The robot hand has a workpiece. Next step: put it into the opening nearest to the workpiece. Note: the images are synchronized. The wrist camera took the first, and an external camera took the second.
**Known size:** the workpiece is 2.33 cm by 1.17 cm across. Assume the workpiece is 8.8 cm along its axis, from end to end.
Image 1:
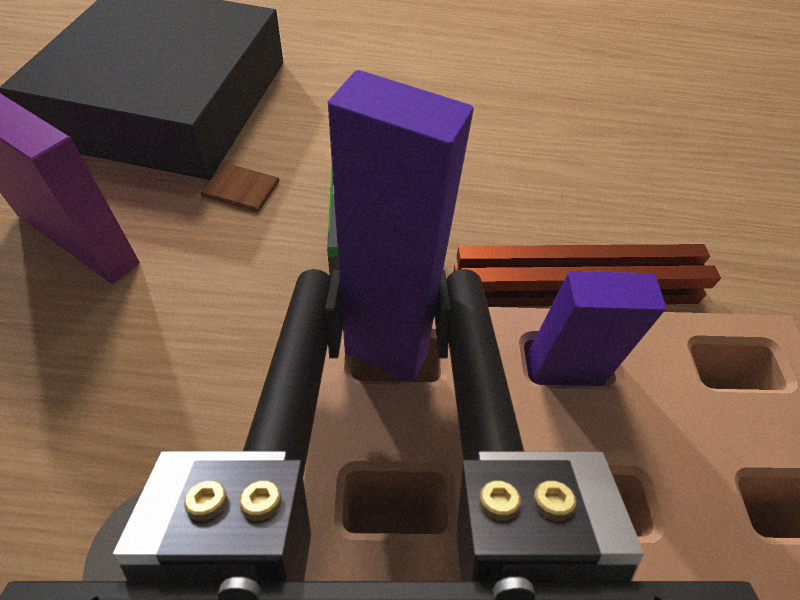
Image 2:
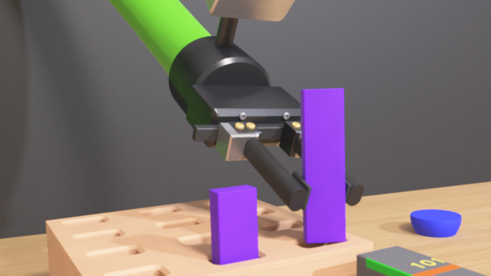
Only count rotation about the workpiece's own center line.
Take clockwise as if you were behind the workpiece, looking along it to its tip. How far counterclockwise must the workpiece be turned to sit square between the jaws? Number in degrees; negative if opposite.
24
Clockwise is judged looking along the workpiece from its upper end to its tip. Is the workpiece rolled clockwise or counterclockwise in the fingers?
Clockwise
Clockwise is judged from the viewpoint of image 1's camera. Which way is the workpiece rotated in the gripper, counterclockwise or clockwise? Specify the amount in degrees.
Clockwise, 24°
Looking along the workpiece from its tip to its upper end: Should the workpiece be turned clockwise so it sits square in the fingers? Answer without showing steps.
Yes
